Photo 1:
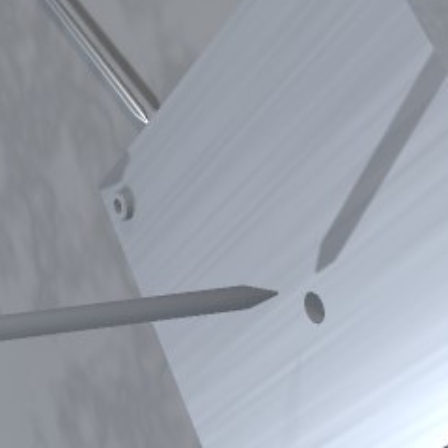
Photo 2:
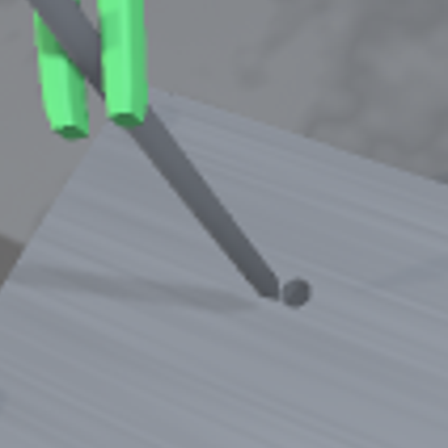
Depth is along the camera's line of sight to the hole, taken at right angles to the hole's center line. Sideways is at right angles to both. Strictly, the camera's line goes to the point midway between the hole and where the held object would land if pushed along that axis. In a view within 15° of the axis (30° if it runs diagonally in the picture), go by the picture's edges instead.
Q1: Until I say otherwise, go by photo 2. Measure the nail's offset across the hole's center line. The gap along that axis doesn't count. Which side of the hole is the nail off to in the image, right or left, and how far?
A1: Left, 2.0 mm
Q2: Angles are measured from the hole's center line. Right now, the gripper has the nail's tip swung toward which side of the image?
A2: Right
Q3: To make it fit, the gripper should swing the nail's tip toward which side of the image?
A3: Left
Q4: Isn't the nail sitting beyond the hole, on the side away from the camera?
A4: No
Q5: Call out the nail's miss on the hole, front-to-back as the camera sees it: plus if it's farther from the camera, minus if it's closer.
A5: -1.5 mm
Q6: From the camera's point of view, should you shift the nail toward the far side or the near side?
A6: The far side
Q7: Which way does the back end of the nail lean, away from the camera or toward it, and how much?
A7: Toward the camera, 4 degrees.
